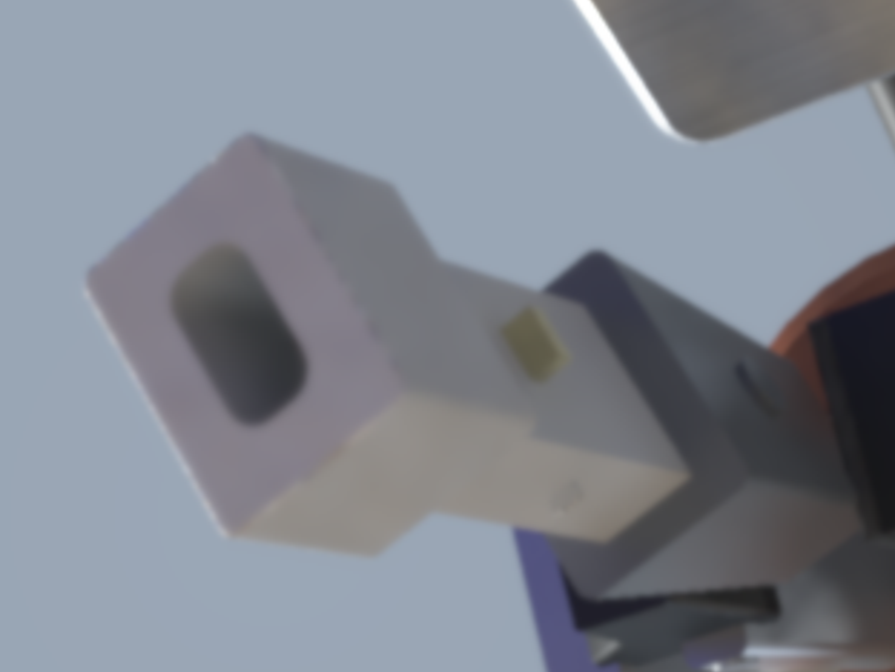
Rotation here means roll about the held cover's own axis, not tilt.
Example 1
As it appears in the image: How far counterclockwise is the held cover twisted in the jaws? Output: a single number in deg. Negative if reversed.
19
